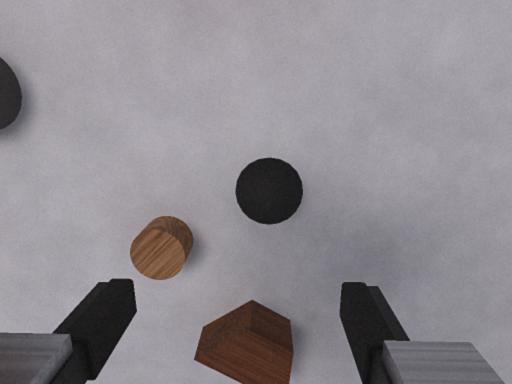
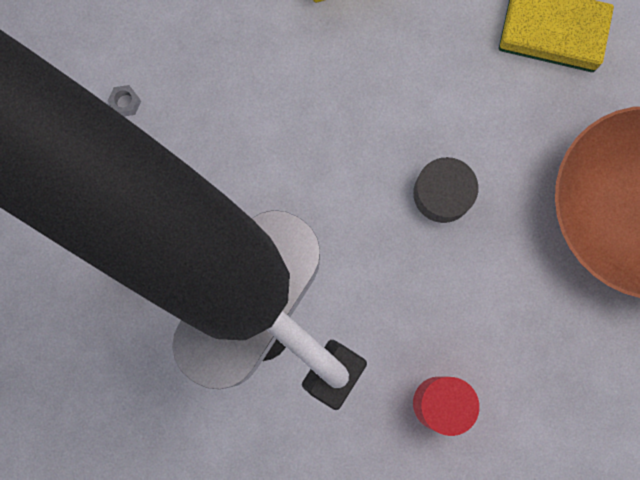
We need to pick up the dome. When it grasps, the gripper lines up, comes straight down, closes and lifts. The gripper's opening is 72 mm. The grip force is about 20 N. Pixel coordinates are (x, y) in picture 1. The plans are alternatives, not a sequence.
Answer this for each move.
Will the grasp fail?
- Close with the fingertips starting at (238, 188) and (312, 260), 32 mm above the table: Yes
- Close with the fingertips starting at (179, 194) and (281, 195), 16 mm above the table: Yes
